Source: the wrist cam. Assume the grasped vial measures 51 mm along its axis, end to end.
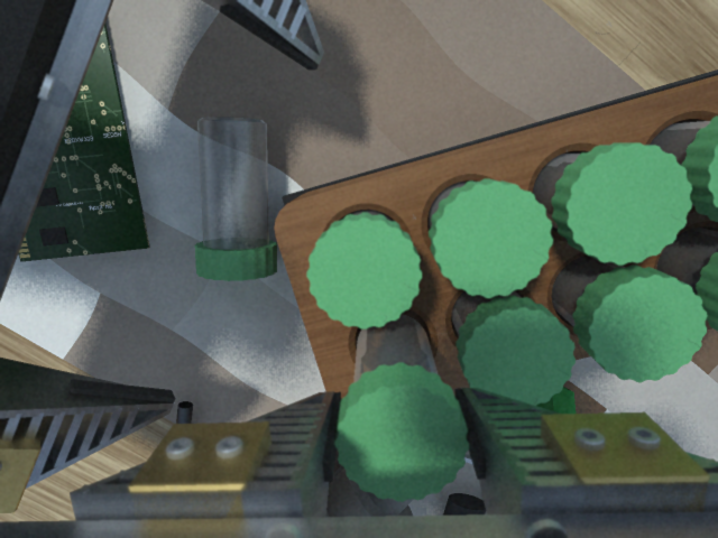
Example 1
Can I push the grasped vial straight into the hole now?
Yes. It's lined up and straight, so slide it straight in.
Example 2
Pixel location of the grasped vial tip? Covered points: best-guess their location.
(392, 345)
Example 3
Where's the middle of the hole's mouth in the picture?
(392, 344)
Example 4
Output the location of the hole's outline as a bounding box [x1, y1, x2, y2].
[355, 308, 431, 378]
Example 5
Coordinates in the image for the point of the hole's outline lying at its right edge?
(431, 341)
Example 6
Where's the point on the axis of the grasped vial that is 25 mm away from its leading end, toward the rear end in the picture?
(396, 384)
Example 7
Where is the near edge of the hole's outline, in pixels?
(389, 307)
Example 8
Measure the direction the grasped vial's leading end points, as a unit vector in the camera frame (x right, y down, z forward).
[0.04, -0.25, 0.97]
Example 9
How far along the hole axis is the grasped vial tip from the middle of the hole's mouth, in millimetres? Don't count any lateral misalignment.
1.2 mm
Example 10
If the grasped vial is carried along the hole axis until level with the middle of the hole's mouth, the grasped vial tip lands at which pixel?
(392, 343)
